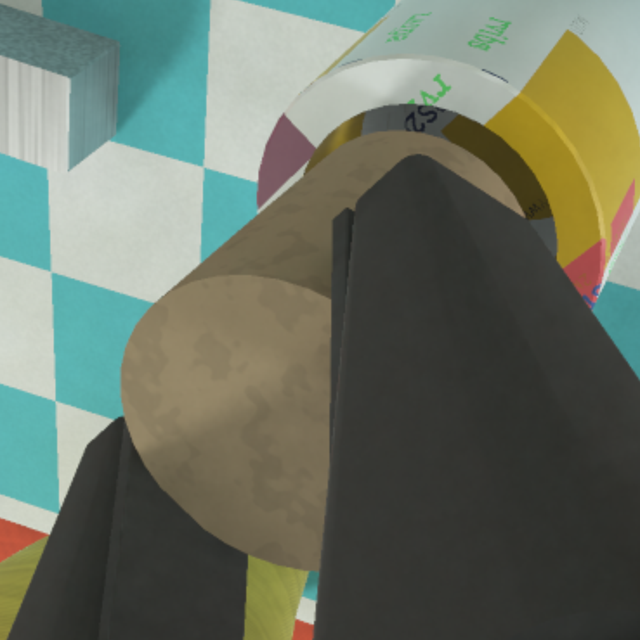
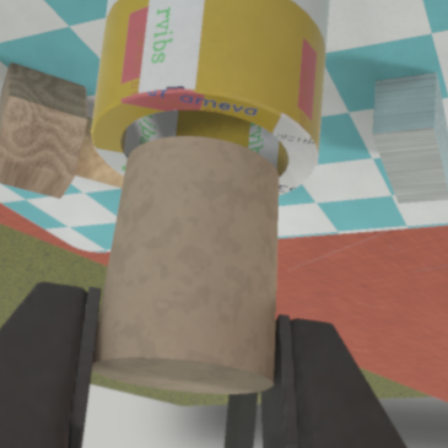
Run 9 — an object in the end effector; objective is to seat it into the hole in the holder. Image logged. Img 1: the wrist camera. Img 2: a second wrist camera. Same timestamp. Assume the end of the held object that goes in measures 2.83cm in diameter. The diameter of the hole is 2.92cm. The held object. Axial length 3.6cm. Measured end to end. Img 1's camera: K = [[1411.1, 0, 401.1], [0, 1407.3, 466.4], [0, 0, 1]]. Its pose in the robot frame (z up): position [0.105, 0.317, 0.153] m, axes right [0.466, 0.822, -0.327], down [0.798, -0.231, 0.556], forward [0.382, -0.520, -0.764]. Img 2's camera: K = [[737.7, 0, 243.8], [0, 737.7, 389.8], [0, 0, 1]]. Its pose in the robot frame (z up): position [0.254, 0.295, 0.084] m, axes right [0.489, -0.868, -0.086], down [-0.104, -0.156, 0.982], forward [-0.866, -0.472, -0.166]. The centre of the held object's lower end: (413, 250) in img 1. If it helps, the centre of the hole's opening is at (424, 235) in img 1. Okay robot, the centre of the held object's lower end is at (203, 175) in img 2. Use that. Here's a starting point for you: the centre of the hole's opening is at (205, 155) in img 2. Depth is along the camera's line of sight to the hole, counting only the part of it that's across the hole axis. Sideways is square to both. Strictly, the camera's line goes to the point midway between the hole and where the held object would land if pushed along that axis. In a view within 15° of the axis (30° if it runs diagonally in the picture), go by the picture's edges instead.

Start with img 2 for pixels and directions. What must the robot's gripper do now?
It's lined up and straight, so guide it straight in.
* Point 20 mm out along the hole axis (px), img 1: (358, 325)
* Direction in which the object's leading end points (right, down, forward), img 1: [0.33, -0.55, 0.76]
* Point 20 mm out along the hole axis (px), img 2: (193, 265)
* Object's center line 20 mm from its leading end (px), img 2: (192, 286)
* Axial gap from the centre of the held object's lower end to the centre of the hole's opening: 3.6 mm
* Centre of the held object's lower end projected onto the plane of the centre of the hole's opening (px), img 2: (205, 155)
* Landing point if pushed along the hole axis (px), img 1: (424, 235)
